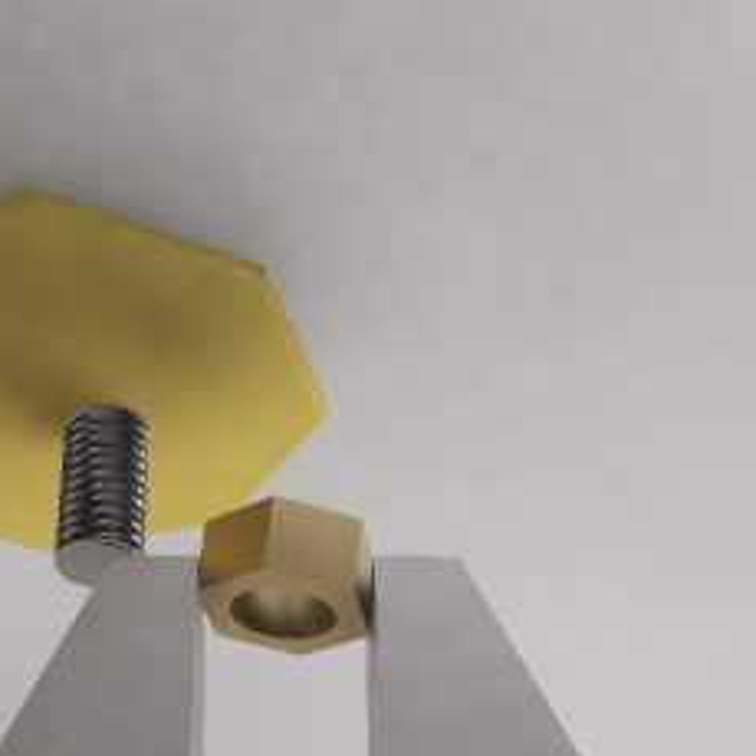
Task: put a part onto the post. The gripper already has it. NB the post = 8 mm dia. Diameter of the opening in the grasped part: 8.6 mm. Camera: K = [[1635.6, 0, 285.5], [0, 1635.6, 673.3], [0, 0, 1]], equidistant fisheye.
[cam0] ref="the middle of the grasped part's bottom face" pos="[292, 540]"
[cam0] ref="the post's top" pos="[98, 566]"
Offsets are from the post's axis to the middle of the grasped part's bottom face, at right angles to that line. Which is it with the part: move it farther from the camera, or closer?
Move it farther from the camera, 8 mm.
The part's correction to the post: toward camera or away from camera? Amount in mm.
Away from camera, 8 mm.
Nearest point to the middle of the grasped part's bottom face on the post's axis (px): [96, 586]
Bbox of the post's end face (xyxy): [54, 542, 142, 589]
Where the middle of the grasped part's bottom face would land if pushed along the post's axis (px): [292, 520]
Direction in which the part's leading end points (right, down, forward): [0.11, -0.90, 0.42]
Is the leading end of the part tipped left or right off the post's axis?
Right
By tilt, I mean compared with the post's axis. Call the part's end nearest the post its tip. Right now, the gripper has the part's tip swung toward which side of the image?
Right
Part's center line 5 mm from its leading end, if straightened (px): [292, 593]
